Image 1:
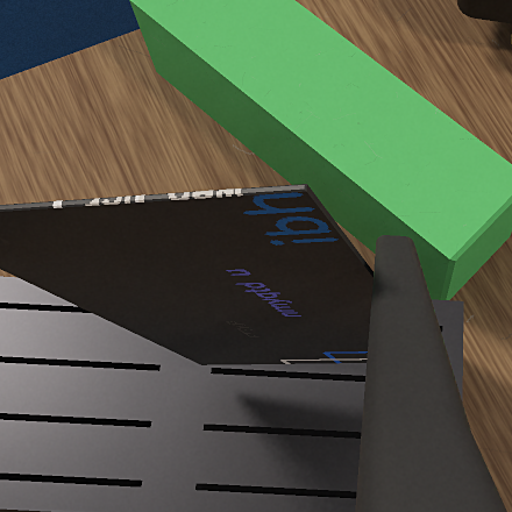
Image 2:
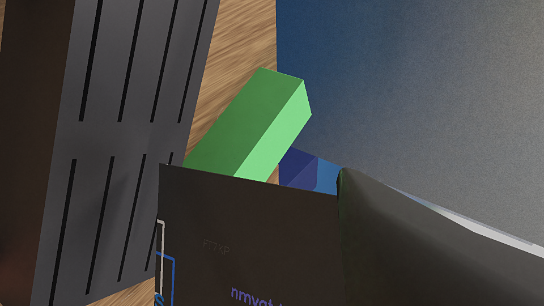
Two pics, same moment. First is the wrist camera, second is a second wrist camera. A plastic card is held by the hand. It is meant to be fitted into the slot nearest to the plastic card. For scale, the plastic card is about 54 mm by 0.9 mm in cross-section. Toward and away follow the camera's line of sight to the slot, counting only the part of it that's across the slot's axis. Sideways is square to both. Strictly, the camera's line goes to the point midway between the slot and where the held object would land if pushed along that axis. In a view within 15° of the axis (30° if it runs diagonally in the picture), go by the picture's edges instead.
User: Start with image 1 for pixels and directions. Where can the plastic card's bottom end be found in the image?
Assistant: (315, 361)

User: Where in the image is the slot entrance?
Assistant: (326, 376)

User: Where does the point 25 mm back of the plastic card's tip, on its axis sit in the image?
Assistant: (274, 332)

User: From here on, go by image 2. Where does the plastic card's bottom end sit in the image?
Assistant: (157, 237)

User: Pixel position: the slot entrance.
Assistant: (131, 220)

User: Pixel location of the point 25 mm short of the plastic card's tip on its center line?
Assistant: (205, 255)

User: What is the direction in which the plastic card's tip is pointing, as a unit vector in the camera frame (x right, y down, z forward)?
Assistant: [-0.80, -0.10, 0.59]

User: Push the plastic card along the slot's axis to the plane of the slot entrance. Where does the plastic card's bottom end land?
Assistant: (128, 218)

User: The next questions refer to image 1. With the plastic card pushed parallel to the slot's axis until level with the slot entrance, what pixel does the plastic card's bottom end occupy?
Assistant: (319, 383)

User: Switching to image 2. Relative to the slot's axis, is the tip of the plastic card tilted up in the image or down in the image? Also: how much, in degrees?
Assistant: 8° down

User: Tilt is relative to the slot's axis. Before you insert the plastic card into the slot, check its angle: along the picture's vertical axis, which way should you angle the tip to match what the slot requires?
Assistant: Up

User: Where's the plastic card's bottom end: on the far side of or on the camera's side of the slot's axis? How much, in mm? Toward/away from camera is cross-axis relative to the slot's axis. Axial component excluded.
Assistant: 2.1 mm to the camera's side

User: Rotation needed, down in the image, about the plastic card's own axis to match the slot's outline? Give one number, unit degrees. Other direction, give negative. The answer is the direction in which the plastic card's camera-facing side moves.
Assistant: 0

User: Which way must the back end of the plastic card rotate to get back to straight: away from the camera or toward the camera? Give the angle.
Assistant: Away from the camera, 13°

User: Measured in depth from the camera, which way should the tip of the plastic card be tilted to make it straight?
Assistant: Toward the camera
